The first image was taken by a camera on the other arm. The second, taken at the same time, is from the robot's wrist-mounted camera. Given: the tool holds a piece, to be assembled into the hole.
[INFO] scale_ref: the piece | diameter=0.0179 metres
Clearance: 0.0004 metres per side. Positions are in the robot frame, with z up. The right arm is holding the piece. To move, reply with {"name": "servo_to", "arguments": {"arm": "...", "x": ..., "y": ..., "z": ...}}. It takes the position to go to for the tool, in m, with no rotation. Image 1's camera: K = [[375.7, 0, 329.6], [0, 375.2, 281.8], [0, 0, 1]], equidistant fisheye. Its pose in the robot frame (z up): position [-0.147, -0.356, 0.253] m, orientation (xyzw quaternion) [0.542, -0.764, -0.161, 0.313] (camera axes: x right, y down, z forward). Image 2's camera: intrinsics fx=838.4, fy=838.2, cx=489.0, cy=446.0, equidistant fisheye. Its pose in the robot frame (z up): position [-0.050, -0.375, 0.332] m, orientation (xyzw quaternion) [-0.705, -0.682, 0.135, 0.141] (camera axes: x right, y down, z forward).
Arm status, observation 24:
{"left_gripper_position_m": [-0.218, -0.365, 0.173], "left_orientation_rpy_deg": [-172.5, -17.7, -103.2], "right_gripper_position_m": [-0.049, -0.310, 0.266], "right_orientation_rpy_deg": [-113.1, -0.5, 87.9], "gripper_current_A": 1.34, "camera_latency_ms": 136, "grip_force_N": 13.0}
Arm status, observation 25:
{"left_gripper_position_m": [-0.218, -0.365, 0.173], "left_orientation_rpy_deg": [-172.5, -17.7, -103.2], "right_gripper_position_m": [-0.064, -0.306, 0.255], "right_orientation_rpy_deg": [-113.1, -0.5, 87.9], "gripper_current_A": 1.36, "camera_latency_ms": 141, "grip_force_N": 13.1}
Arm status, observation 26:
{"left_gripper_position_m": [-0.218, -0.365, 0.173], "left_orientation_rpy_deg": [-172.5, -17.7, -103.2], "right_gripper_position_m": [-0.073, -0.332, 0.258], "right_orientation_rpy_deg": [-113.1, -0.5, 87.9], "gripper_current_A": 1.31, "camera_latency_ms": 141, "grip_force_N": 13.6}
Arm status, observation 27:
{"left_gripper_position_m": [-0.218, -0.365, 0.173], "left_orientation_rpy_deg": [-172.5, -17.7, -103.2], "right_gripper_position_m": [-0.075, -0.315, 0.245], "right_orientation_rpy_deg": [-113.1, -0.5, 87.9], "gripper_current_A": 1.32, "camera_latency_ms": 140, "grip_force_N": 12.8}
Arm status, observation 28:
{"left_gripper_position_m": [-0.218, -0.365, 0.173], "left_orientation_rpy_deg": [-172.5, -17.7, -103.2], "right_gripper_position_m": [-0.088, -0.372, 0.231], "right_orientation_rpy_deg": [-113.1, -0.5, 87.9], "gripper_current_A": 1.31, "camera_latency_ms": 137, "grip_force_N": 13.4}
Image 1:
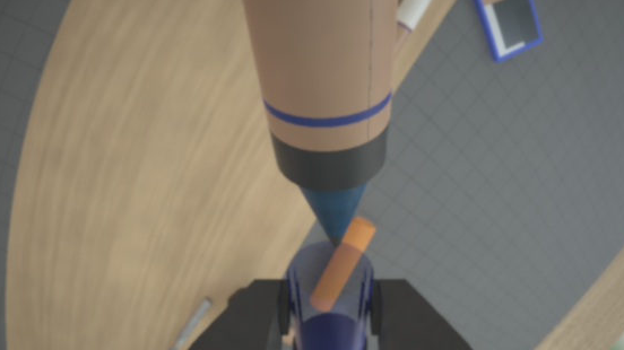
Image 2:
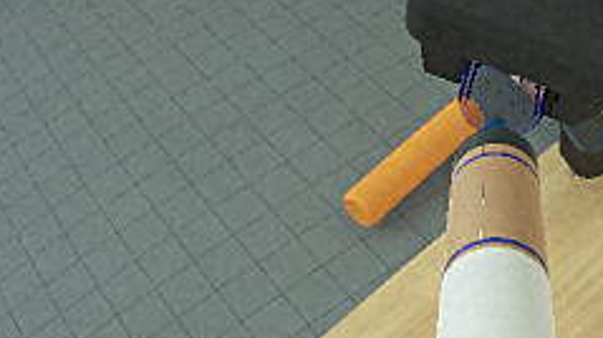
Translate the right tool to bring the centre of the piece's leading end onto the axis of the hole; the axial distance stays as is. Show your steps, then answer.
Now at [-0.088, -0.372, 0.231]
Move by [0.001, 0.000, -0.004]
x: -0.088 + 0.001 = -0.087
y: -0.372 + 0.000 = -0.372
z: 0.231 - 0.004 = 0.227
Answer: {"name": "servo_to", "arguments": {"arm": "right", "x": -0.087, "y": -0.372, "z": 0.227}}

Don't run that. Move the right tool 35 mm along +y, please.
{"name": "servo_to", "arguments": {"arm": "right", "x": -0.088, "y": -0.337, "z": 0.231}}
